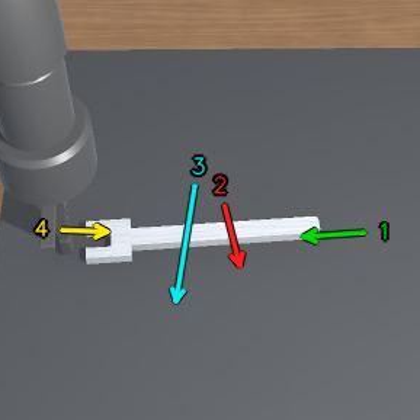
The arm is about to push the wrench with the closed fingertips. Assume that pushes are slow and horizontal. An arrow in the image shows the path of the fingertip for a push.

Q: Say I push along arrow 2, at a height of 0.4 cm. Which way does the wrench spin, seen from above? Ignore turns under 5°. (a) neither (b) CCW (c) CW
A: c
